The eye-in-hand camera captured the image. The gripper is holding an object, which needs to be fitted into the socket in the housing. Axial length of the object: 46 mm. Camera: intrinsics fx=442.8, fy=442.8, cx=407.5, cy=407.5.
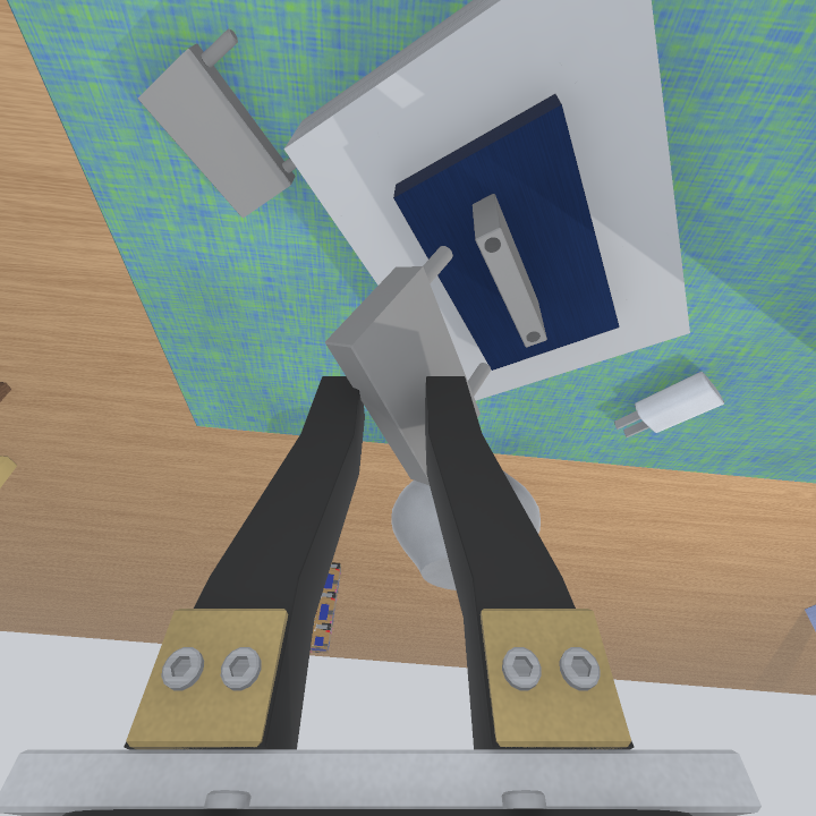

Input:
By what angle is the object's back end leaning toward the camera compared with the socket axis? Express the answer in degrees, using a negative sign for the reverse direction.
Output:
-1
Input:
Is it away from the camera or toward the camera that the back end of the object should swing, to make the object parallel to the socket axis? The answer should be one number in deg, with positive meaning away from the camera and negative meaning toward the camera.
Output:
-1
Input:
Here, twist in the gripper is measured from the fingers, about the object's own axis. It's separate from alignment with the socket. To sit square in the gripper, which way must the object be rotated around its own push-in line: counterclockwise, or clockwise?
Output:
It must be rotated clockwise, by 25 degrees.
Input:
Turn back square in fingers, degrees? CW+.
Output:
+25°
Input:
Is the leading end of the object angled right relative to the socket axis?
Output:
Yes
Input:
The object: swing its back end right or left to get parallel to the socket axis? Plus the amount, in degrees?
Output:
30° right
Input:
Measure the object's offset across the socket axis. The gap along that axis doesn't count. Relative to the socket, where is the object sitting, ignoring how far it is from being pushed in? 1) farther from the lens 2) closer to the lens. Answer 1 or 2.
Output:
2
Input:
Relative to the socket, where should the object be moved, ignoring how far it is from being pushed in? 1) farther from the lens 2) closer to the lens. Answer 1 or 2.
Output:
1
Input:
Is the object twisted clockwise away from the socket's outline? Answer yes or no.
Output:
Yes
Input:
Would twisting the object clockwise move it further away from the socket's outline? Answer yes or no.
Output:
Yes
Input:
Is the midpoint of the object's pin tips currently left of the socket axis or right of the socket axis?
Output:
Left
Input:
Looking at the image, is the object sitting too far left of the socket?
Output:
Yes
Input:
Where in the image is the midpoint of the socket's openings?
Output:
(514, 294)
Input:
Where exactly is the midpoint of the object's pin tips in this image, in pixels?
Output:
(468, 315)
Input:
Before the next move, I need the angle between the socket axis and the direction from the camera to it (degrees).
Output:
36
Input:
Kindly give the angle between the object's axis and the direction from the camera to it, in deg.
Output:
49
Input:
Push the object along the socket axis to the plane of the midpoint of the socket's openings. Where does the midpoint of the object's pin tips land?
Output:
(465, 271)
